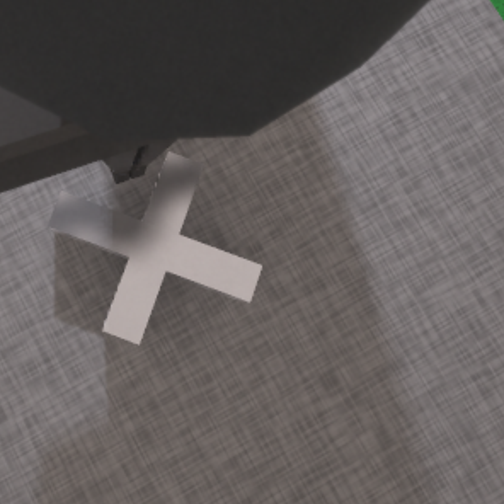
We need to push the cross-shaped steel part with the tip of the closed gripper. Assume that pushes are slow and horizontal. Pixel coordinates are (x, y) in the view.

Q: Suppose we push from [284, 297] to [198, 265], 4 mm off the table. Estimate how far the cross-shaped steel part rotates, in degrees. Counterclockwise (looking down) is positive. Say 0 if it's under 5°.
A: 0
